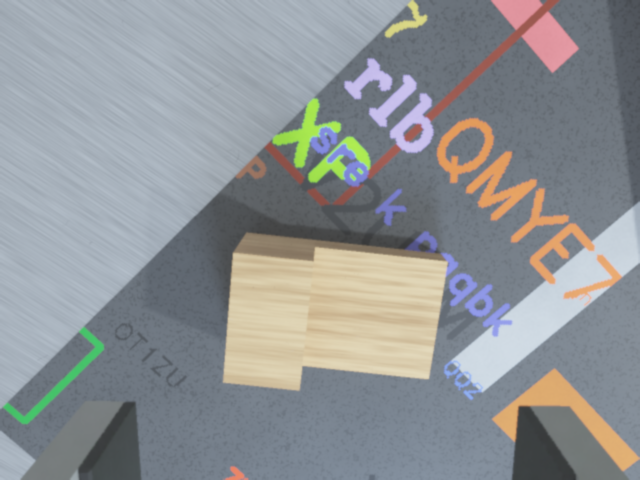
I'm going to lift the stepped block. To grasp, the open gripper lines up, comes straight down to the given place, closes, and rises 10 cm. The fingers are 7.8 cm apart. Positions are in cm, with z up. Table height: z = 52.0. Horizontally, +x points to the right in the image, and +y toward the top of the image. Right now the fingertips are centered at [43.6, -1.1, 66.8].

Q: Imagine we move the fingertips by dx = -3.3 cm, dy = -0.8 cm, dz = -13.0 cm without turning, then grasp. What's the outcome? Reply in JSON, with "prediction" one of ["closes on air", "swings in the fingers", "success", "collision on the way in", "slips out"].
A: {"prediction": "success"}

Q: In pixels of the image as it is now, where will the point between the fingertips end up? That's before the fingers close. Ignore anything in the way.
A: [249, 290]
